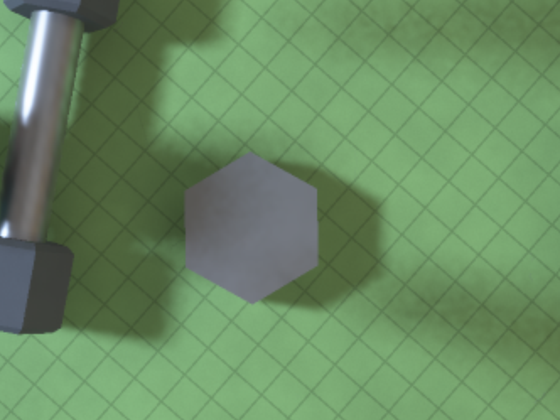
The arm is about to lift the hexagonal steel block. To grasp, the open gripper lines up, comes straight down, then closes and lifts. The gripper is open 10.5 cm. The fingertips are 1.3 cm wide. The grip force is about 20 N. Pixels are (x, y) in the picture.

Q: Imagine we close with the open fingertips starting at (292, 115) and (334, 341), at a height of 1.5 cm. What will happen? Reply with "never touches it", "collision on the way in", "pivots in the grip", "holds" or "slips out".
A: slips out
